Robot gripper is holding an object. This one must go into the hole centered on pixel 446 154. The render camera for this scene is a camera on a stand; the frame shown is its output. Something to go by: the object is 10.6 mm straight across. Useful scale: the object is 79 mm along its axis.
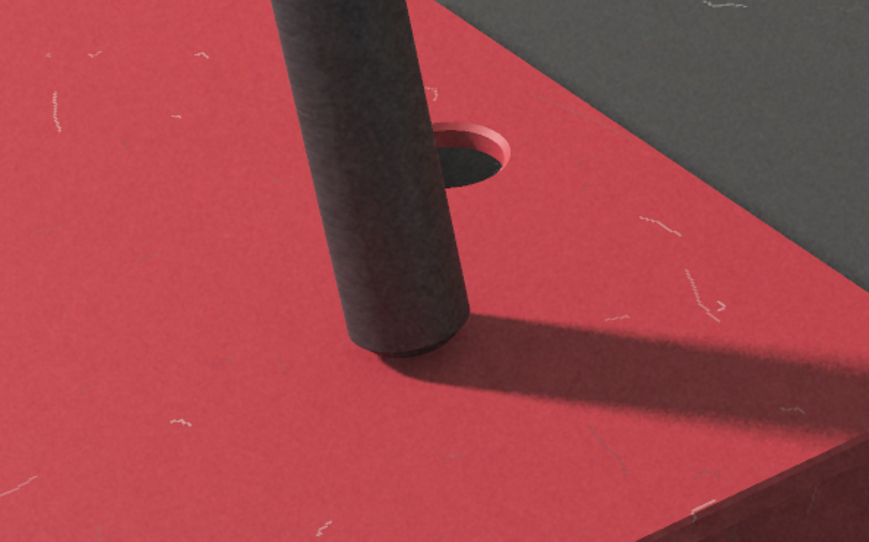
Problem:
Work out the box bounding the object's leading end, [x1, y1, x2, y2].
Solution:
[368, 311, 456, 358]

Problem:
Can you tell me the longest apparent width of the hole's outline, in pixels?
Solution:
116

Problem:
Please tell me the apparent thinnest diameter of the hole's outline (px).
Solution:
59

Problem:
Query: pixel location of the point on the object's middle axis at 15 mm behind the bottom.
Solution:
(377, 179)

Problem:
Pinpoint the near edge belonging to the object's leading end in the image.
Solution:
(412, 356)

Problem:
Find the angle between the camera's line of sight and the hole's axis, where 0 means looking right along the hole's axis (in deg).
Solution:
59

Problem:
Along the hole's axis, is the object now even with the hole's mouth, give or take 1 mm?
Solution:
yes

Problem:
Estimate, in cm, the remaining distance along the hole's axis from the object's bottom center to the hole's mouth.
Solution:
0.1 cm

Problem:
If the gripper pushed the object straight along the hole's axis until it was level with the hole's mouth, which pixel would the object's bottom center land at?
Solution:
(412, 341)

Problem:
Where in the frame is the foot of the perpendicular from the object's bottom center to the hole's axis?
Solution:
(445, 147)

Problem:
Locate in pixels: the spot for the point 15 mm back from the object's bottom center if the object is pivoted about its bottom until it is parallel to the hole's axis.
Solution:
(402, 185)

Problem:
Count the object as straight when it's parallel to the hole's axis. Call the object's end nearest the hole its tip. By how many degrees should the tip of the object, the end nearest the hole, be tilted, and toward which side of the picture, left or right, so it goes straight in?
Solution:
8° to the left

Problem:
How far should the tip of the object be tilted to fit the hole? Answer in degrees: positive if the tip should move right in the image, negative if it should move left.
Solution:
-8°

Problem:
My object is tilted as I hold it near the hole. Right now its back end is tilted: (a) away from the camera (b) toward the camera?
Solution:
a

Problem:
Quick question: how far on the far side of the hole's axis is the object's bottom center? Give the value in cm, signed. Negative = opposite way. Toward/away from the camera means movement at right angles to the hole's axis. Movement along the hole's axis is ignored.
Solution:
-3.1

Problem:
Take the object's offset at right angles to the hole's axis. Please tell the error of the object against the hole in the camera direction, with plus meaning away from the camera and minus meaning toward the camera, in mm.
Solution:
-31 mm
